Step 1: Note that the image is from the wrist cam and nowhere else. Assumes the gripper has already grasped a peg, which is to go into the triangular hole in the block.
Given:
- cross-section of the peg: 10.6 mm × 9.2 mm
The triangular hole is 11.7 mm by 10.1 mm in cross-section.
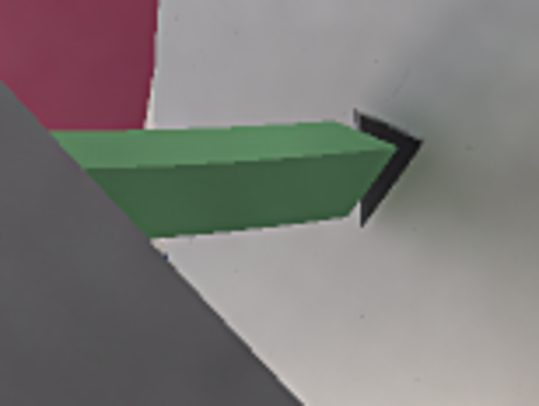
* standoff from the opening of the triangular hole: 1.7 mm
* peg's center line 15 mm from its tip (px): (245, 172)
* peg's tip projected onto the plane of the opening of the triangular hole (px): (372, 161)
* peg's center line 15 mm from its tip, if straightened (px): (239, 160)
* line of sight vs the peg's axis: 48°

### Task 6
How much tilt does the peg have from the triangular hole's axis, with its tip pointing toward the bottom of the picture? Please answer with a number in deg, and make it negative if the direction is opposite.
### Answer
-4
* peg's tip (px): (359, 161)

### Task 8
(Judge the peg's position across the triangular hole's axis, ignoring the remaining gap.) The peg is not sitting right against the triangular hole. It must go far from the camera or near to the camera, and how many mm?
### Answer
Near to the camera, by 1.3 mm.
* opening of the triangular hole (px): (379, 158)

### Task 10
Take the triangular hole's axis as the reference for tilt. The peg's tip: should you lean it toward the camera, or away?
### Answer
toward
